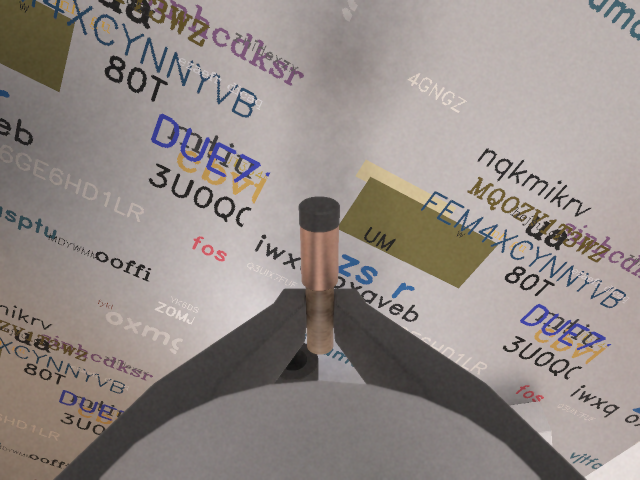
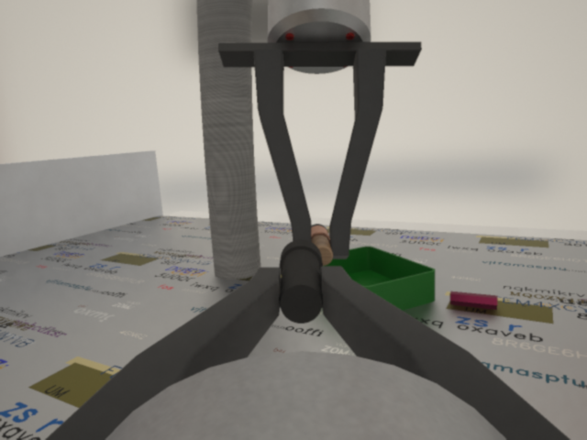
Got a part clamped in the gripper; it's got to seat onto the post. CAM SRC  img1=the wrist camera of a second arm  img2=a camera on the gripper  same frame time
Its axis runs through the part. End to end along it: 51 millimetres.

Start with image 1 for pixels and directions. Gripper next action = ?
Tilt the part's back end 5° toward the camera, pivoting on its leading end. Shift the part 10.8 mm right. Then push it straight on.
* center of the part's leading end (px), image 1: [293, 359]
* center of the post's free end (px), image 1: [320, 346]
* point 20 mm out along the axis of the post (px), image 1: [320, 383]
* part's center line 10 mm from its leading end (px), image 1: [293, 376]
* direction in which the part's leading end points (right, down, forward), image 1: [0.00, -0.82, -0.57]
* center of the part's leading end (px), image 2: [301, 259]
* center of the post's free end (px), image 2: [322, 256]
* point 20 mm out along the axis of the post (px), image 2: [325, 266]
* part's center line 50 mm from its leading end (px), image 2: [301, 302]
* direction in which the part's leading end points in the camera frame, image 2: [0.02, -0.24, 0.97]
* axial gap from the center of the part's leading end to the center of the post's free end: 6.6 mm
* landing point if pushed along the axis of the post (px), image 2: [301, 256]
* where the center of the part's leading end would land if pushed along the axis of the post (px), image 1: [292, 346]
